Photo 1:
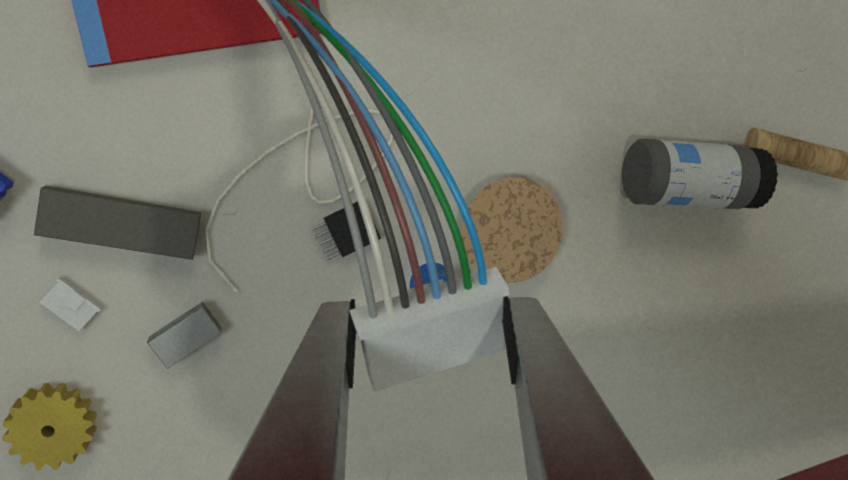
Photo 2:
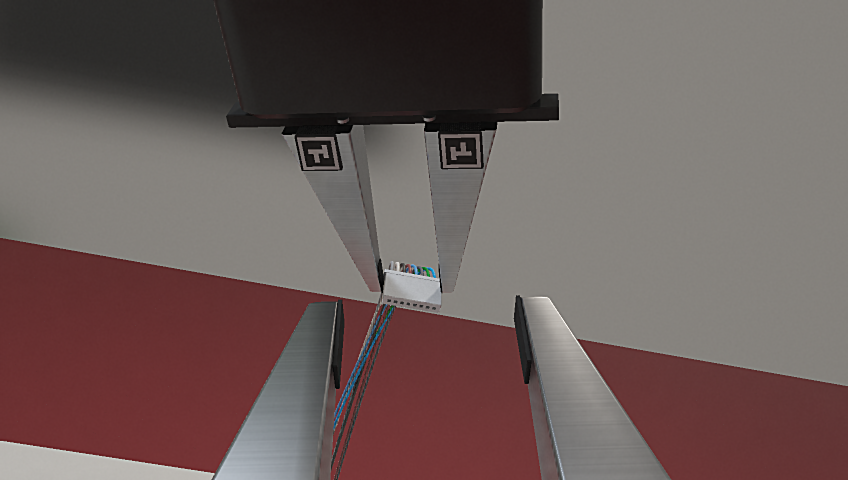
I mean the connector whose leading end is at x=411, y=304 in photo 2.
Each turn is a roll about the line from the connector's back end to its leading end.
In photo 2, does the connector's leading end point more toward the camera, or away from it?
toward

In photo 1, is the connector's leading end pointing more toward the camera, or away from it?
away

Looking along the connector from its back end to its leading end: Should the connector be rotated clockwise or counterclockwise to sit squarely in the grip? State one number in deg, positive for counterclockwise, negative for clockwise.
-16.9
